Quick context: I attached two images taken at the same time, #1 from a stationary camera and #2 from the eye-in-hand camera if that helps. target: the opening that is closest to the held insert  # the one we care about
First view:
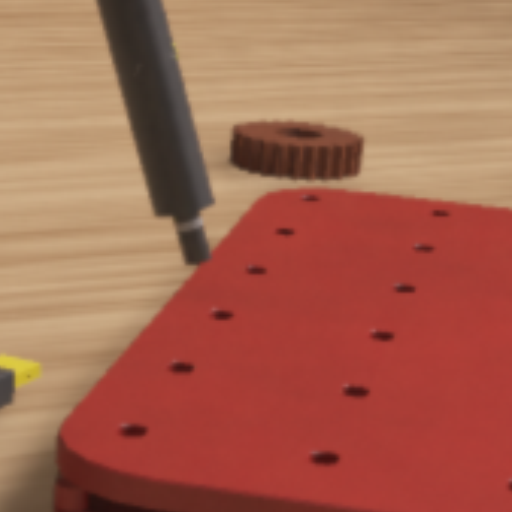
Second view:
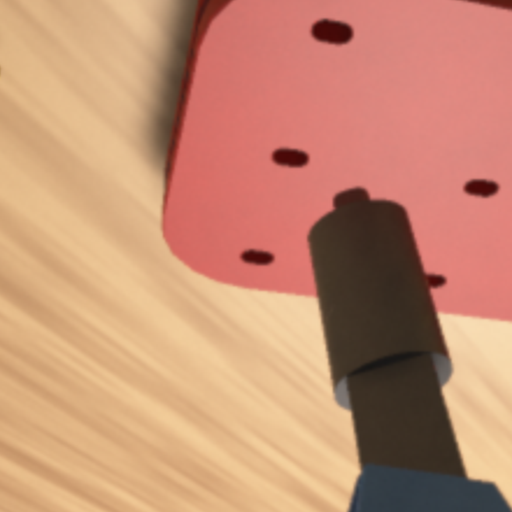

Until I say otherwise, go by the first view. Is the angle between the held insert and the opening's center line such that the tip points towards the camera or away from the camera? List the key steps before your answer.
If it were straight, the held insert would be seen about 76° from end-on
It's seen about 81° from end-on
Its rear end leans 81 - 76 = 5° away from the camera, so its tip points towards the camera
=> towards

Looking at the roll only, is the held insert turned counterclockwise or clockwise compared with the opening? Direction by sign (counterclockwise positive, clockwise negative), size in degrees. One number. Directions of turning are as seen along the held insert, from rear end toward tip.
29

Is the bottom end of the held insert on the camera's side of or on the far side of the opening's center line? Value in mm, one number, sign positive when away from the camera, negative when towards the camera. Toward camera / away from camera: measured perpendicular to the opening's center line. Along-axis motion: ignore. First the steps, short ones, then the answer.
The first view: tip at (198, 261), opening at (131, 430)
The second view: tip at (351, 198), opening at (332, 32)
Let g be the gap along the axis, d the offset away from the first view's camera, and s the offset to the right in the first view
s ≈ 7.7 mm
In the first view it looks 24.4 mm out along the axis: 0.95 g + 0.32 d = 24.4
In the second view it looks 1.9 mm across the axis (right is positive): 1.0 d - 0.07 s = 1.9
Solving: g = 24.9 mm, d = 2.4 mm
=> 2.4

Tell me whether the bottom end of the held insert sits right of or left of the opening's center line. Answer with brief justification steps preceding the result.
Tip at (198, 261), opening at (131, 430)
Gap along the axis ≈ 24.9 mm
Pushed straight in, it lands at (184, 429)
Its miss has a component of 52.0 px right
Scale that way ≈ 6.79 px/mm
Offset = 52.0 / 6.79 = 7.7 mm
=> right
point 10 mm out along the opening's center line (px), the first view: (136, 364)
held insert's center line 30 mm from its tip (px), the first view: (141, 48)
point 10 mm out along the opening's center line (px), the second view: (333, 82)
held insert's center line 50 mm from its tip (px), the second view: (405, 434)
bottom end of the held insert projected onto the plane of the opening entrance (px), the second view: (345, 70)
